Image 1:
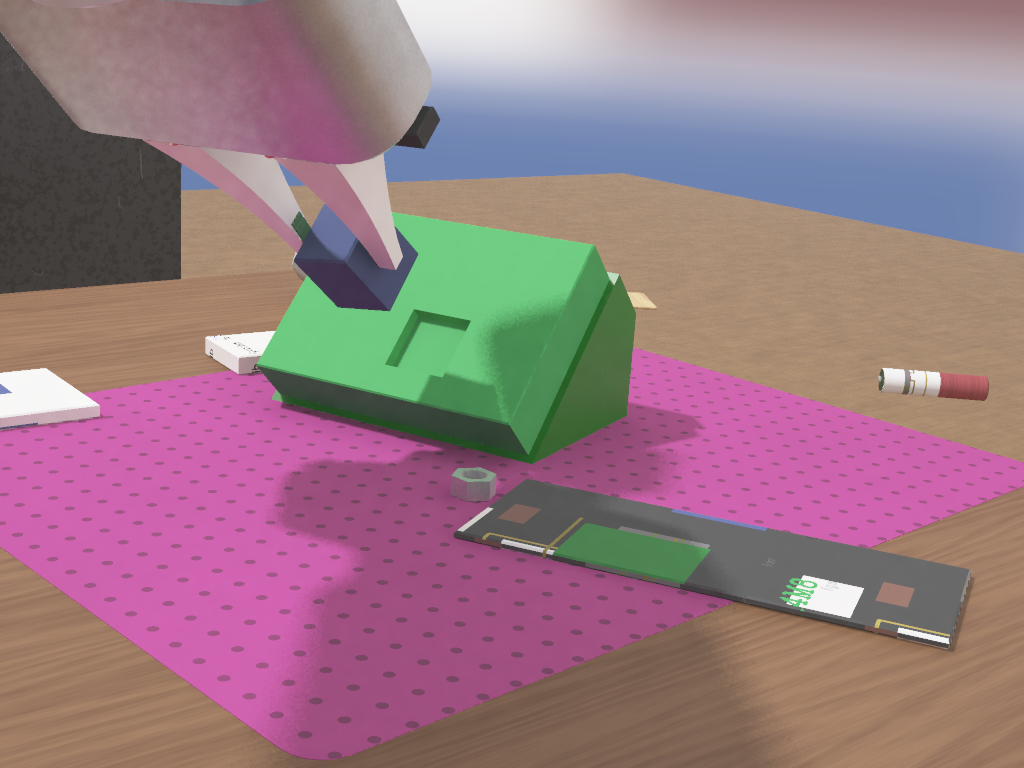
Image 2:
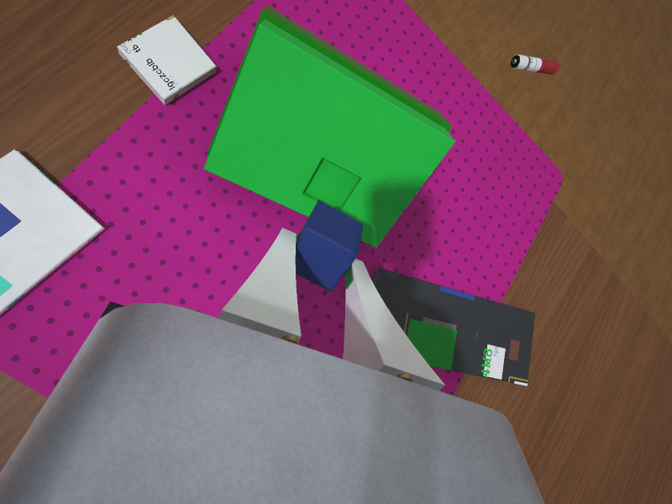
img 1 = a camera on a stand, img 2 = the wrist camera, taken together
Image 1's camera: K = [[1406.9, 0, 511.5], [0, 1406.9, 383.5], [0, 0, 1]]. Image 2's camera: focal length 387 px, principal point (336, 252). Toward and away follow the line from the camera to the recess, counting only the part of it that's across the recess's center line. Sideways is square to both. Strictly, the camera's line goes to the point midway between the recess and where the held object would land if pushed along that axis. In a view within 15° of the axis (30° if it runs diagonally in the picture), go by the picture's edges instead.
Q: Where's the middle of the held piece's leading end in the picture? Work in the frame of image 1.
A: (379, 282)

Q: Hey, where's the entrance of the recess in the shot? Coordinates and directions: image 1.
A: (427, 342)

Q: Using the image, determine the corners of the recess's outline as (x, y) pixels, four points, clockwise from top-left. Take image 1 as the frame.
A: (413, 309), (471, 320), (442, 377), (384, 364)

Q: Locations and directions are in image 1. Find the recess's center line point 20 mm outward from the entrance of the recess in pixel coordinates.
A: (406, 310)

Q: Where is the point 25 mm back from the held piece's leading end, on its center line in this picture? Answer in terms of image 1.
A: (337, 235)

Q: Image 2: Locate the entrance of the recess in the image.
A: (331, 186)

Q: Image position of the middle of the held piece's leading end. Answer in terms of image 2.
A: (329, 230)

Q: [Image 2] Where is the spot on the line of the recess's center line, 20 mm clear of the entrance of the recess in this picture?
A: (332, 204)

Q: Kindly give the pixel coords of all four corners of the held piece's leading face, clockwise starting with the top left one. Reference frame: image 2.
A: (319, 200), (361, 223), (338, 257), (299, 236)

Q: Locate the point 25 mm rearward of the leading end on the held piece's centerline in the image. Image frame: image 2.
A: (320, 259)

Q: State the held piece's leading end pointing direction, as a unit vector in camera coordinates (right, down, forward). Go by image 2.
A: [0.13, -0.53, 0.84]

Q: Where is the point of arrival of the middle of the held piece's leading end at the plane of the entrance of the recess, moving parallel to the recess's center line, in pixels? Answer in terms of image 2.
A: (328, 190)

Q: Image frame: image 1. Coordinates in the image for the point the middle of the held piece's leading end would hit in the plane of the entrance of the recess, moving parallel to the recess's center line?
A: (423, 349)

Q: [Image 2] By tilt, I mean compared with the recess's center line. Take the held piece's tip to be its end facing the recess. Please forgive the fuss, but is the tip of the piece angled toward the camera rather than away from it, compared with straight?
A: No

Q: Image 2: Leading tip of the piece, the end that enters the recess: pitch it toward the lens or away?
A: Toward the lens

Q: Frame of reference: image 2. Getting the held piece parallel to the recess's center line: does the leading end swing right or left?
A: left

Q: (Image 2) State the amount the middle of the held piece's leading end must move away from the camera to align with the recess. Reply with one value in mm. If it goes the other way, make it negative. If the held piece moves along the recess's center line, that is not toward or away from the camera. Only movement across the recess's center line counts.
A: -2.4

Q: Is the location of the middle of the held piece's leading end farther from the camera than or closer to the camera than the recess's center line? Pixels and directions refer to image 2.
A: farther

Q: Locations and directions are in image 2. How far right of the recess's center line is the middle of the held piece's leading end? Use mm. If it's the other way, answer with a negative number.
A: -1.7

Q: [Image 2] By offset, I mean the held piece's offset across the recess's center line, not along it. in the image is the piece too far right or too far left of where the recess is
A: too far left

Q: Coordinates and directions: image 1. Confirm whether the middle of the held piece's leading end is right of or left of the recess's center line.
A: left
